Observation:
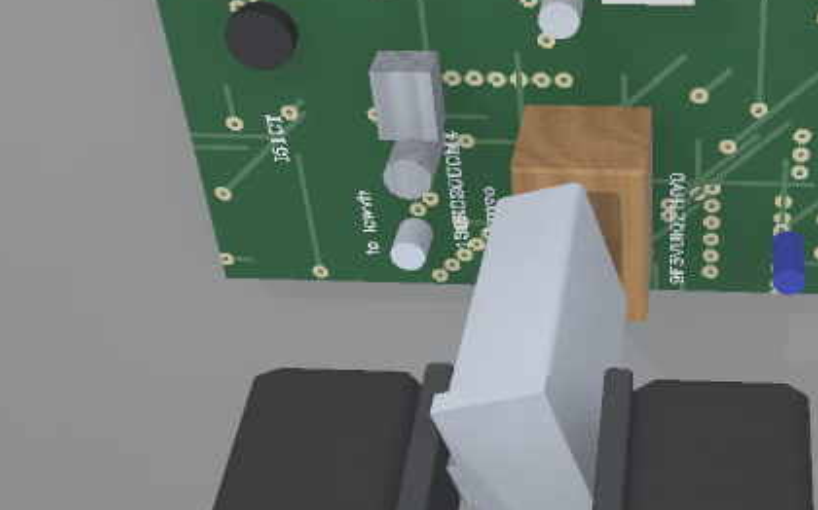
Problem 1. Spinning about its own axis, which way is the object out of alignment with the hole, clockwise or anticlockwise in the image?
It's out anticlockwise.
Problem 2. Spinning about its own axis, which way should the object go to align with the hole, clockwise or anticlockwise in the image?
It should go clockwise.
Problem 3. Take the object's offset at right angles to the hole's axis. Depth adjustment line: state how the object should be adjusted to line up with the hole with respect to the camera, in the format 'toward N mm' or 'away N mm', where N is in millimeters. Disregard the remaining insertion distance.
away 8.6 mm
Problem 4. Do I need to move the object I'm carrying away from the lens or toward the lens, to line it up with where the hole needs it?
I need to move it away from the lens.
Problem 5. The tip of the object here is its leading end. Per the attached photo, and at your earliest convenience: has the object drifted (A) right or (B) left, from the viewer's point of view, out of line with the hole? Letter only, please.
B
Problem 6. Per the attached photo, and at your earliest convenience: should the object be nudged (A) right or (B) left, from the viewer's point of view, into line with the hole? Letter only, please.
A
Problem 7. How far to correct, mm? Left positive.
-1.7 mm
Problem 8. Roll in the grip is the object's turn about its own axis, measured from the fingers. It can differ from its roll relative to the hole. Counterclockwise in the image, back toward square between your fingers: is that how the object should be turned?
No
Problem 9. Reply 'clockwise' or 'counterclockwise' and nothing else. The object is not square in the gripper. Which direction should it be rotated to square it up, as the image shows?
clockwise
